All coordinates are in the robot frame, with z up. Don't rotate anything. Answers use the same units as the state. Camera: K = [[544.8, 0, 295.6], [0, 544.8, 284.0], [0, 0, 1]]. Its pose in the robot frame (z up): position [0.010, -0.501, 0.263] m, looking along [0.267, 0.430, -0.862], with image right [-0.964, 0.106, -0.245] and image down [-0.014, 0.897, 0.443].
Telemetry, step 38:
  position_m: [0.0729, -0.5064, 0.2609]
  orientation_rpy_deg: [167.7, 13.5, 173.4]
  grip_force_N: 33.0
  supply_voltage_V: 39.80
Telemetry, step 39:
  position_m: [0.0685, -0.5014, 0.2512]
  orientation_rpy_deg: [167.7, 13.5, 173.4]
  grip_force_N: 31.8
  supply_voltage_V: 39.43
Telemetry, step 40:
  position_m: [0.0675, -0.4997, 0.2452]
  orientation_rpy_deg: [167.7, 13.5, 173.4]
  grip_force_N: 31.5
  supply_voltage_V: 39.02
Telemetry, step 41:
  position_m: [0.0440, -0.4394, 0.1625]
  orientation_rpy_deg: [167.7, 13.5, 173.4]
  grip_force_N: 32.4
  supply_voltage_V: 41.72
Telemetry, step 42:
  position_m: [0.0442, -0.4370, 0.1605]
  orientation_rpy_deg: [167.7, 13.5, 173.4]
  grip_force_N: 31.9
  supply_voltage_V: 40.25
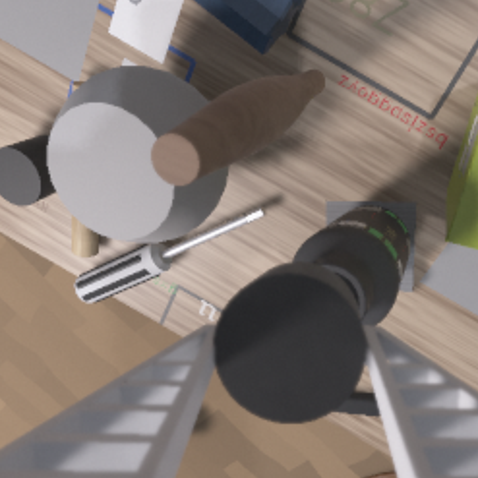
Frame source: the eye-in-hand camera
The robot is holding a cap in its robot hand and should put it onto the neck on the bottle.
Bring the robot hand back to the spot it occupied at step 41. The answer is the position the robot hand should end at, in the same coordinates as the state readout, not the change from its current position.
[0.0440, -0.4394, 0.1625]
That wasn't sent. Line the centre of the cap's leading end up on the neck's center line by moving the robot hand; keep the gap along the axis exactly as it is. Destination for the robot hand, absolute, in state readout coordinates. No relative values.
[0.0446, -0.4319, 0.1616]
